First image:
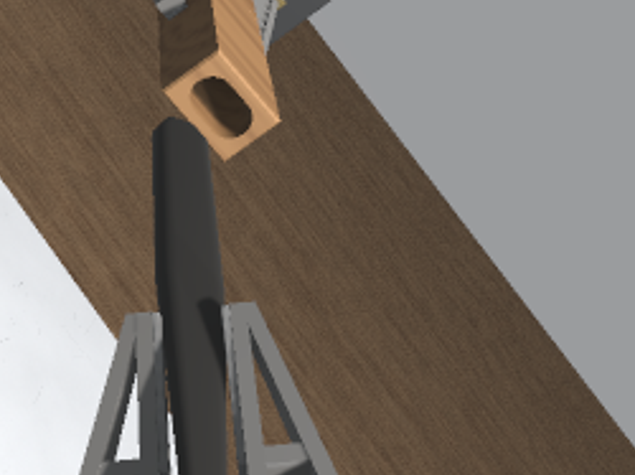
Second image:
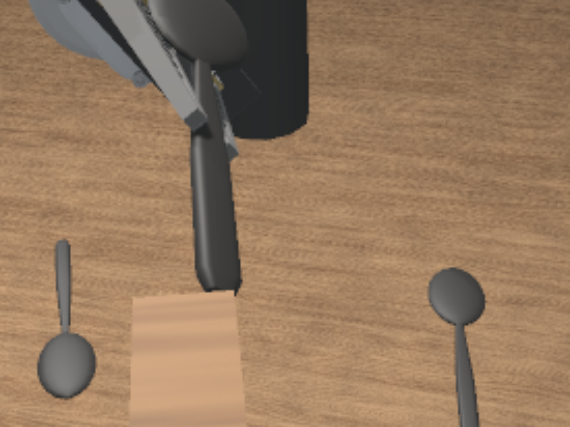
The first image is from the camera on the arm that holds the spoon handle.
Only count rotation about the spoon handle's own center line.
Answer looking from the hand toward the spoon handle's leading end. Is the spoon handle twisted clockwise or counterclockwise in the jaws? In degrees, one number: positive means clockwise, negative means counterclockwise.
26.1

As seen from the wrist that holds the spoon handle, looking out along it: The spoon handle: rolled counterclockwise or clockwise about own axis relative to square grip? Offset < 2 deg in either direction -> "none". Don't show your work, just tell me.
clockwise

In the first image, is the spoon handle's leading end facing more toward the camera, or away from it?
away

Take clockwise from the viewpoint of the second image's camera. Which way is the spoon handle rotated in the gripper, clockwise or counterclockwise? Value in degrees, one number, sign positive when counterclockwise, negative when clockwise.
26.1
